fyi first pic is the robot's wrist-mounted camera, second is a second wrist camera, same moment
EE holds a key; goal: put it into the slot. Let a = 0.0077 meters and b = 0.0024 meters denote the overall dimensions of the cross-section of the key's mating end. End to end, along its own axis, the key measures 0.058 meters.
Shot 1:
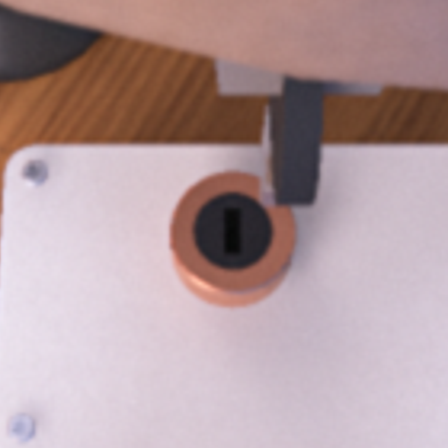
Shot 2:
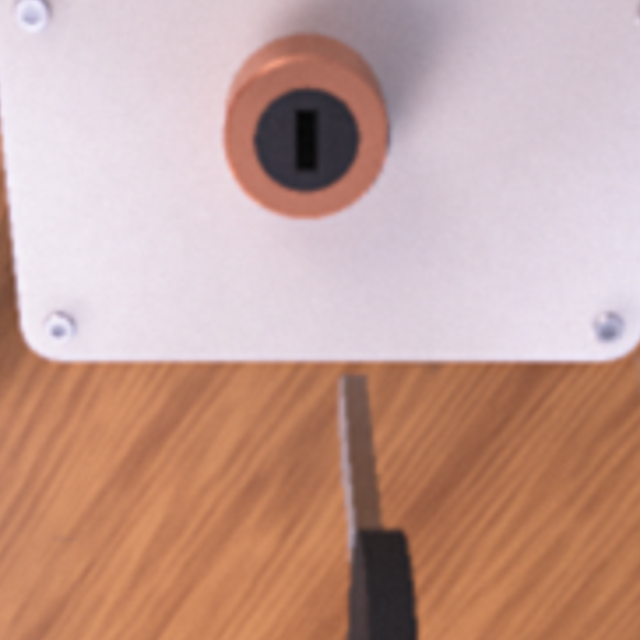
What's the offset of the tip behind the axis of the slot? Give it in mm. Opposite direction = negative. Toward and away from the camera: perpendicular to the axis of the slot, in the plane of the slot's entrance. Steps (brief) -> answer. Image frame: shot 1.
Shot 1: tip at (269, 185), slot at (233, 230)
Shot 2: tip at (351, 391), slot at (306, 140)
Let g be the gap along the axis, d the offset away from shot 1's camera, and s the offset to the right in shot 1
s ≈ 4.5 mm
In shot 1 it looks 6.3 mm out along the axis: 0.28 g + 0.96 d - 0.03 s = 6.3
In shot 2 it looks 24.9 mm out along the axis: 0.33 g - 0.92 d + 0.23 s = 24.9
Solving: g = 50.2 mm, d = -7.9 mm
So: -7.9
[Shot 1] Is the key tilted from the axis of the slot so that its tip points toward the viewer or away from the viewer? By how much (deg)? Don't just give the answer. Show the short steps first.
If it were straight, the key would be seen about 19° from end-on
It's seen about 15° from end-on
Its rear end leans 19 - 15 = 4° toward the viewer, so its tip points away from the viewer
So: away, 4°
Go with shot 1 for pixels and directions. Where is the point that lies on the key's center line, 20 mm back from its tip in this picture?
(278, 142)
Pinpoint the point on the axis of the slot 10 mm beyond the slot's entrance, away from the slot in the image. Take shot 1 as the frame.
(234, 213)
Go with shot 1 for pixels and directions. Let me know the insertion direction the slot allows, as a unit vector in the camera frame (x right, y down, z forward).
[0.00, 0.42, 0.91]
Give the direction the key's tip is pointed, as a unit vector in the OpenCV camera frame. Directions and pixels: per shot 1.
[0.00, 0.37, 0.93]
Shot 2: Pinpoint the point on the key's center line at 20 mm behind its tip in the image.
(361, 509)
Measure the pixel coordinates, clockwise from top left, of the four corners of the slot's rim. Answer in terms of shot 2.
(295, 109), (319, 109), (317, 171), (294, 171)
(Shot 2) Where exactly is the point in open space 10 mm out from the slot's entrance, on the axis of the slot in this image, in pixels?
(309, 168)
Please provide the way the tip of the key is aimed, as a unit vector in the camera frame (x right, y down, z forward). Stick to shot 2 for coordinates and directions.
[0.00, -0.61, 0.79]
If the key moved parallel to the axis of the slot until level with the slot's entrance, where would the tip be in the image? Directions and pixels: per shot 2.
(330, 206)
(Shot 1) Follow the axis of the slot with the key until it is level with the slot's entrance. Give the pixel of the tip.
(253, 281)
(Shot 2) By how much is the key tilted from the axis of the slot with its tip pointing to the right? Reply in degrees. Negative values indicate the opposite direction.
1
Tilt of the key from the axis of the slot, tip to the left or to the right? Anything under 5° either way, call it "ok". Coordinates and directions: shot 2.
ok
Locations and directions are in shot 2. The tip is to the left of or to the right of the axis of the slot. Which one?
right
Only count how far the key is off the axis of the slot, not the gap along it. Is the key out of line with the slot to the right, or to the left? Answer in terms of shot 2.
right
